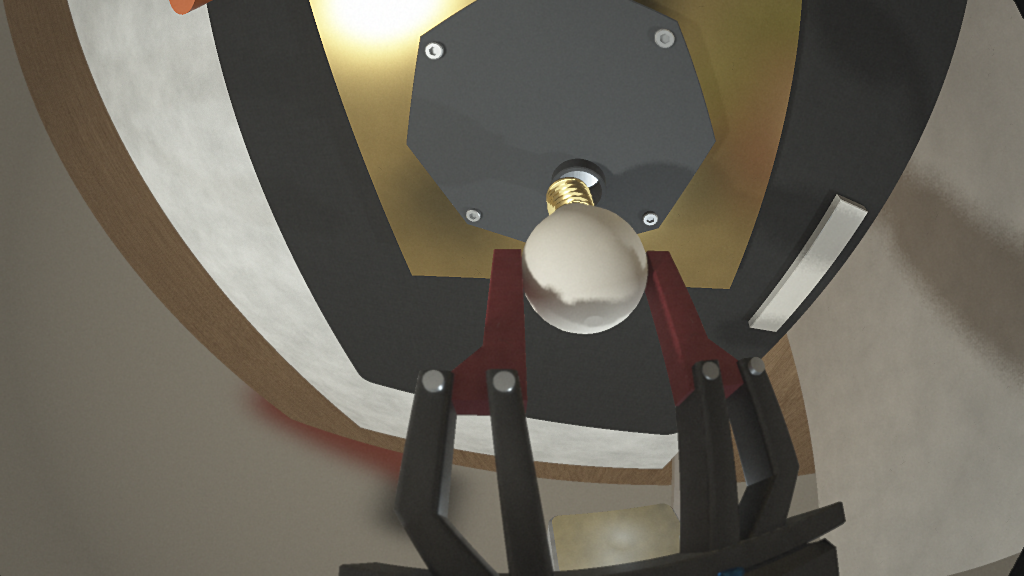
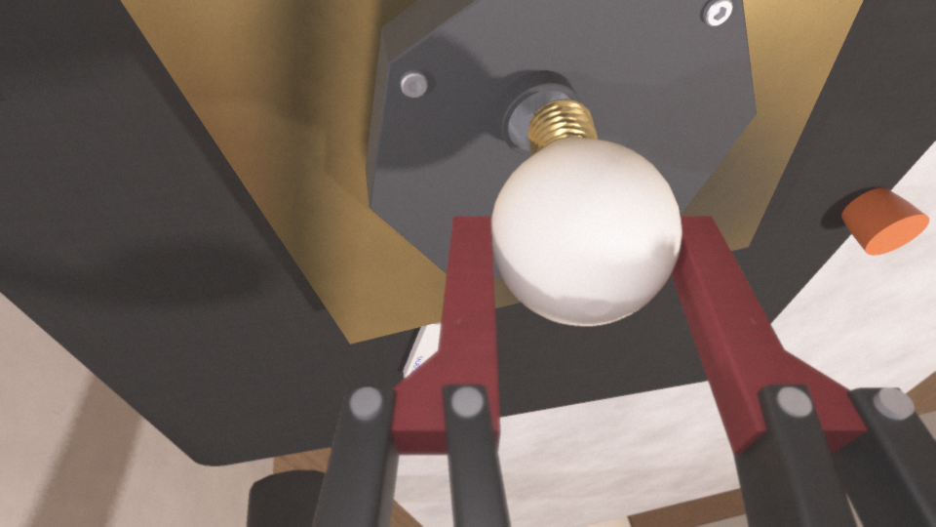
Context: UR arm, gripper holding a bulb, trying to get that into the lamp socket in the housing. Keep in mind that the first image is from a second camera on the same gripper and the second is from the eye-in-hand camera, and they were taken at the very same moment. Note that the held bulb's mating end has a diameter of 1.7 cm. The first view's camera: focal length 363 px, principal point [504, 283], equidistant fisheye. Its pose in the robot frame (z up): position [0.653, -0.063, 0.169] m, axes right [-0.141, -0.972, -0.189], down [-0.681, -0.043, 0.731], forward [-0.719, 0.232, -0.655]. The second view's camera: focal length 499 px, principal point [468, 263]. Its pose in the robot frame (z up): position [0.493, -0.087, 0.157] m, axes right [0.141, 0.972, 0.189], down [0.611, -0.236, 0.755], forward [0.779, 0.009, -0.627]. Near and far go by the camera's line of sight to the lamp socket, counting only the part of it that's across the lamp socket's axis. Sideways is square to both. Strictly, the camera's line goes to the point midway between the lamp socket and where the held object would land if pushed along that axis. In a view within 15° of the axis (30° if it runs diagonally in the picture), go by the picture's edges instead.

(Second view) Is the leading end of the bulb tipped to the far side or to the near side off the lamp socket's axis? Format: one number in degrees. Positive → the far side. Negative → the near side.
6.3
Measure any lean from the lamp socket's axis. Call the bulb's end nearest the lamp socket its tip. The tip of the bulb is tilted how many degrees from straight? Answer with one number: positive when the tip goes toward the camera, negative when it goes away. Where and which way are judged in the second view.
-6.3°
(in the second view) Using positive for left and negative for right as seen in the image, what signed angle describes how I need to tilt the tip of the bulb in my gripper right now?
9.0°
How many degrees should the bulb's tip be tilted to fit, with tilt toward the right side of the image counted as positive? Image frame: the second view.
-9.0°
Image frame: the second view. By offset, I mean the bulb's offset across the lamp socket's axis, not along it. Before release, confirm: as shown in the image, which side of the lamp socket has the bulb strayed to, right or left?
Right
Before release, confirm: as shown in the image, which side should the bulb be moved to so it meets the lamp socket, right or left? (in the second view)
Left
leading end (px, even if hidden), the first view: [567, 194]
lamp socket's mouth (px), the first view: [578, 191]
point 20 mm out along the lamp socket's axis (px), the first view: [576, 223]
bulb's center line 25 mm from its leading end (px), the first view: [577, 237]
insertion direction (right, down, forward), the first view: [0.19, -0.73, 0.66]
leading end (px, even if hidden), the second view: [559, 126]
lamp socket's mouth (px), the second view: [542, 122]
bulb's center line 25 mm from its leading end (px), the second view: [572, 188]
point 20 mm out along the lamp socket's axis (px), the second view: [565, 170]
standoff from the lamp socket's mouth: 2.5 mm
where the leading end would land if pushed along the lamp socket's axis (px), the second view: [556, 120]
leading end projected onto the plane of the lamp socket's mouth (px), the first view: [568, 190]
